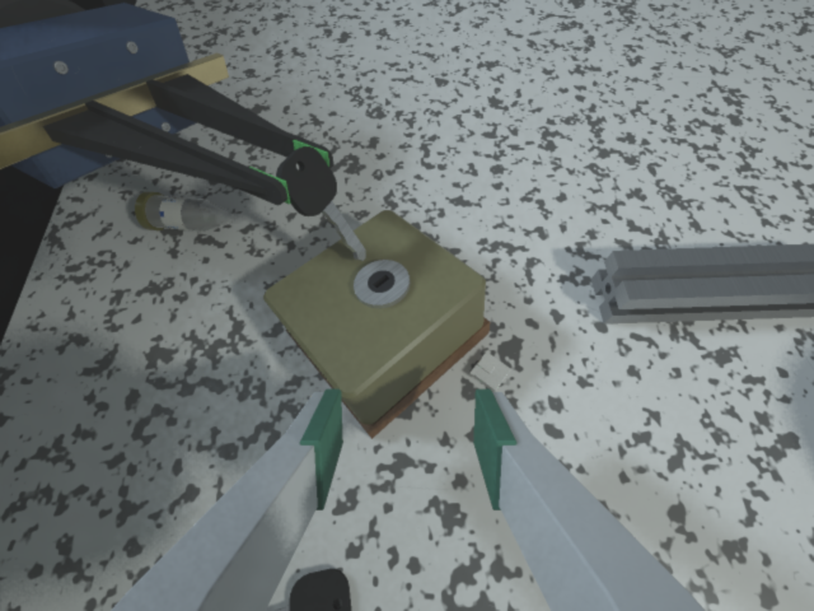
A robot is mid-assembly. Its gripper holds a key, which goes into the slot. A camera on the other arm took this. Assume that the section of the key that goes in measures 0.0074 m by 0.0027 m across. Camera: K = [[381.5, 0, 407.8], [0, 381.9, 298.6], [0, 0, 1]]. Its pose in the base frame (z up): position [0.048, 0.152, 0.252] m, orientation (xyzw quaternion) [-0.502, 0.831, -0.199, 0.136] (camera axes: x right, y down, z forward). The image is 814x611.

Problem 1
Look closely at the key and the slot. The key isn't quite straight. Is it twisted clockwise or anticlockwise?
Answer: anticlockwise
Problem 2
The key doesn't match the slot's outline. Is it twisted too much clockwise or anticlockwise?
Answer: anticlockwise
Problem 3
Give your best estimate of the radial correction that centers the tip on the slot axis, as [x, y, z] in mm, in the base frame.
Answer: [-16.3, -2.3, 2.7]
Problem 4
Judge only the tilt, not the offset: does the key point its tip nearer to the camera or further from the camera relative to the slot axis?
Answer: nearer
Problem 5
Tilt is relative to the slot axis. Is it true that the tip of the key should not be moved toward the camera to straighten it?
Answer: Yes
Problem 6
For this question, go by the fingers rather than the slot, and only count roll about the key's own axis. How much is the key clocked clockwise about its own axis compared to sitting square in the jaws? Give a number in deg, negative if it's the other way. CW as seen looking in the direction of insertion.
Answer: 2
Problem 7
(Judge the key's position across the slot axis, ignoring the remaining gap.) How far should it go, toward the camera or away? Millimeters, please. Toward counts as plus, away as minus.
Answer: +16 mm
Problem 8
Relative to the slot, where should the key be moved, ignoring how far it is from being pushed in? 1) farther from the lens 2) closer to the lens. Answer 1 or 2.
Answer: 2
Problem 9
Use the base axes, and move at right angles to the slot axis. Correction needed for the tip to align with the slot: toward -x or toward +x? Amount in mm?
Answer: -x, 16 mm
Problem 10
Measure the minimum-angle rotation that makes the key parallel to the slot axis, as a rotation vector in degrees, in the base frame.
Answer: [12, -18, -1]
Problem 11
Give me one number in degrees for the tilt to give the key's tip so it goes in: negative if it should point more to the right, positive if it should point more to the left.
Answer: +14°
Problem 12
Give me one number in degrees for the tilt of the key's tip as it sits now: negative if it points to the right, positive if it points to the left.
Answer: -14°
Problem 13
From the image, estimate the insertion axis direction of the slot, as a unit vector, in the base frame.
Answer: [-0.15, -0.04, -0.99]
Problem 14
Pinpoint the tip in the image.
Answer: (362, 259)
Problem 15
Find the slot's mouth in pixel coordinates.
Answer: (381, 281)
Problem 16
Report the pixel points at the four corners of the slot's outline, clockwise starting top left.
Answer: (372, 284), (385, 274), (390, 278), (376, 288)
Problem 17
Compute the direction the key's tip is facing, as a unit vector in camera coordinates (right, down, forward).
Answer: [0.44, 0.66, 0.62]
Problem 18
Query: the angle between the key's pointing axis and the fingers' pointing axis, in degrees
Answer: 61 degrees
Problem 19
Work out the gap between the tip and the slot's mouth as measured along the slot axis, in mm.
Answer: 2 mm
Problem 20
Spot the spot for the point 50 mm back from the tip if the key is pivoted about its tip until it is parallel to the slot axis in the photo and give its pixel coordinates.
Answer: (333, 175)
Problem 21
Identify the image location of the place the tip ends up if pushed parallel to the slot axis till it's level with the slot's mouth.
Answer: (363, 261)
